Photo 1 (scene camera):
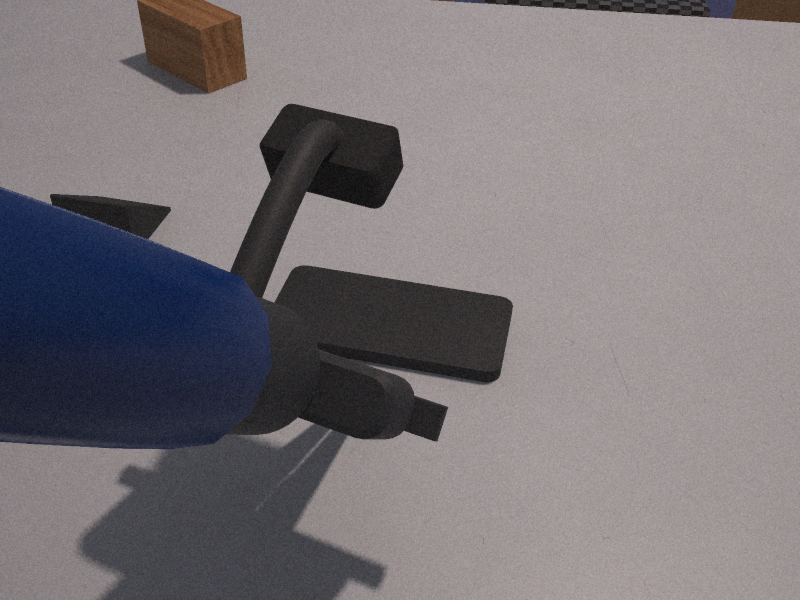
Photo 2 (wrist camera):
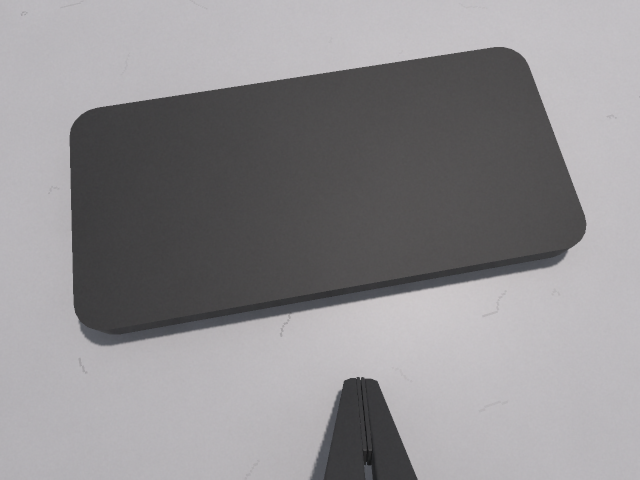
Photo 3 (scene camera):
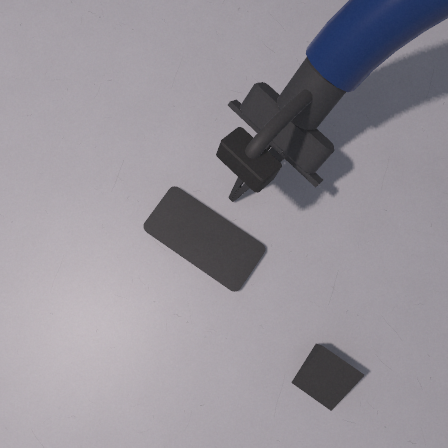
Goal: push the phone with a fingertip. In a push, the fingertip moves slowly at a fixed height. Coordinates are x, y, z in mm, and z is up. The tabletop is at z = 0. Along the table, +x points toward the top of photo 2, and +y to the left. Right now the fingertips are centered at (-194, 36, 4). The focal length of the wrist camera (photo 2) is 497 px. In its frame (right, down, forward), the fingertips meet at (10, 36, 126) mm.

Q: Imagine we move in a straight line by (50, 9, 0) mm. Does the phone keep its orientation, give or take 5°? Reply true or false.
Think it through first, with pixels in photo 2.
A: The push goes from (360, 384) to (323, 202).
In photo 2, it goes mostly up.
The center of mass is at (319, 181).
The push's line passes through the center of mass.
Pushing up, through the center of mass, slides it with almost no turn.
Answer: true

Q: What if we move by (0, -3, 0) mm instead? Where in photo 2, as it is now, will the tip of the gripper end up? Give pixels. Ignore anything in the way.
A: (370, 384)

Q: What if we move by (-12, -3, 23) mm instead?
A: (385, 442)

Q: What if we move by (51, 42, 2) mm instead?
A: (207, 194)
